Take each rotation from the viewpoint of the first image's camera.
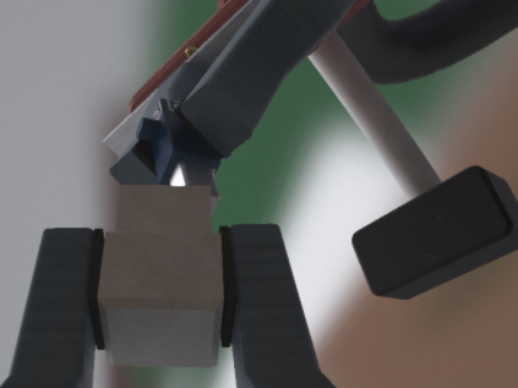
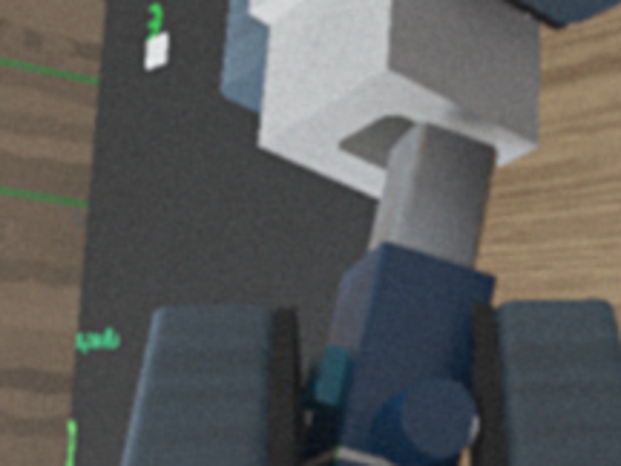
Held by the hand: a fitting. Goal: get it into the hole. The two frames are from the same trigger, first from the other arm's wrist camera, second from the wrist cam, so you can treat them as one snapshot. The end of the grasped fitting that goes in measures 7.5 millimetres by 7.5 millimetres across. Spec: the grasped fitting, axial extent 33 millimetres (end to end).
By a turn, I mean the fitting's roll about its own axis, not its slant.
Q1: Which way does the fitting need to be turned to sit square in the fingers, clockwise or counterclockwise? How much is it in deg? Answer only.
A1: Clockwise, 20°

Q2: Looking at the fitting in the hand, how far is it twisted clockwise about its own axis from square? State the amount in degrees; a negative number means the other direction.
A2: -20
